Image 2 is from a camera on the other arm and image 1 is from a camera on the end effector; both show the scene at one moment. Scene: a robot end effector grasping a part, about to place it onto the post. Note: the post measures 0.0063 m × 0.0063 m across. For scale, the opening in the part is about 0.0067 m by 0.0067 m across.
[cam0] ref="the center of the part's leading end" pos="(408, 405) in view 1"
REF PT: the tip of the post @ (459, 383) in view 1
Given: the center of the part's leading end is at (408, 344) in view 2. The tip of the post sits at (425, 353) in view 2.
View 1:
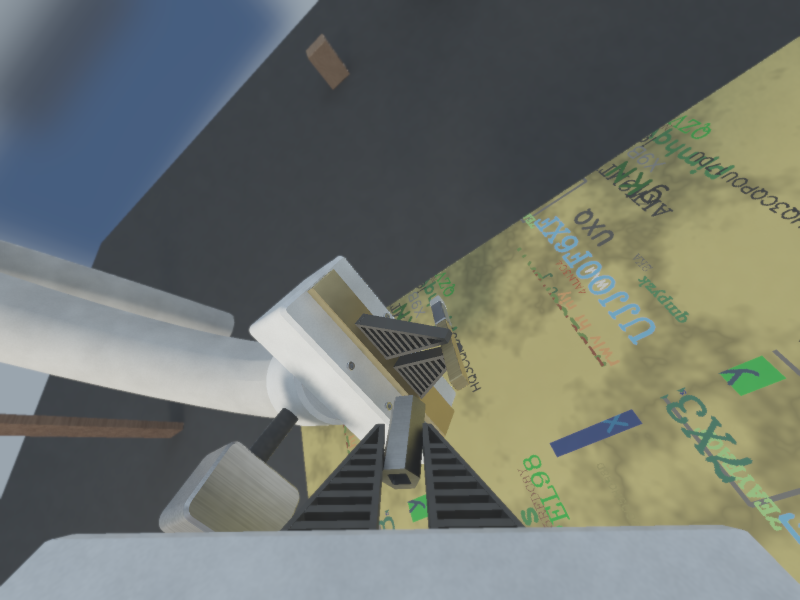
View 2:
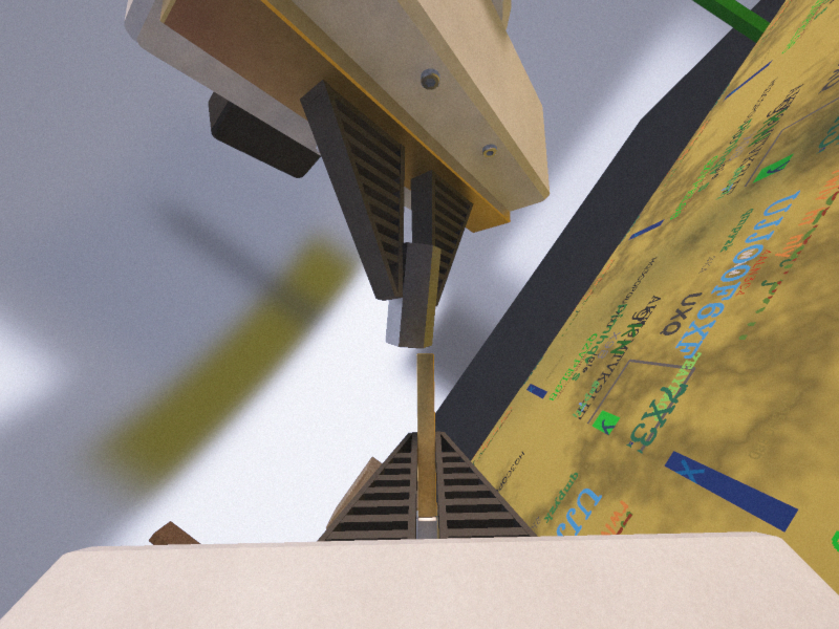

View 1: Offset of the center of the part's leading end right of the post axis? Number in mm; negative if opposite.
-22.2
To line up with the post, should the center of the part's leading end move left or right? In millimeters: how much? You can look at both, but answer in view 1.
22.2 mm right
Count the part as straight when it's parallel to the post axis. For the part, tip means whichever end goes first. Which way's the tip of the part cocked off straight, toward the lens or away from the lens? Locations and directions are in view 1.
Toward
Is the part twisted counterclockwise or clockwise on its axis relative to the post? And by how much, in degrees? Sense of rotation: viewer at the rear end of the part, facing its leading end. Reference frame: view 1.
21 degrees clockwise
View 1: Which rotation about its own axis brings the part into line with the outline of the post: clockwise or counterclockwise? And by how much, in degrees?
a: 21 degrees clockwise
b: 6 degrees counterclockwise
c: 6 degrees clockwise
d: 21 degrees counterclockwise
d
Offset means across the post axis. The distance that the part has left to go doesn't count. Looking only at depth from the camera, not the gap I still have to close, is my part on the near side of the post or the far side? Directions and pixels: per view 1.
It's on the far side.
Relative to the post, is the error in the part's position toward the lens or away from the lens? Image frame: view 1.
Away from the lens
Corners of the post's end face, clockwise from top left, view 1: (450, 382), (461, 375), (469, 384), (457, 391)
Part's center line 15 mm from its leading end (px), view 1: (404, 438)
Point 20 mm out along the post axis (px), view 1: (469, 417)
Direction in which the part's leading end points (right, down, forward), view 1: [0.10, -0.54, 0.83]
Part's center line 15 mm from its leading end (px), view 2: (413, 295)
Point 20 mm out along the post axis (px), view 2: (424, 301)
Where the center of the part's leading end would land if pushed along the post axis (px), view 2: (408, 350)
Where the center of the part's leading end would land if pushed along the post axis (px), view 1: (408, 402)
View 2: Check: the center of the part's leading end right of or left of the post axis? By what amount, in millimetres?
5.5 mm left
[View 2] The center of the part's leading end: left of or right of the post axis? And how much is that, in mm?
5.5 mm left
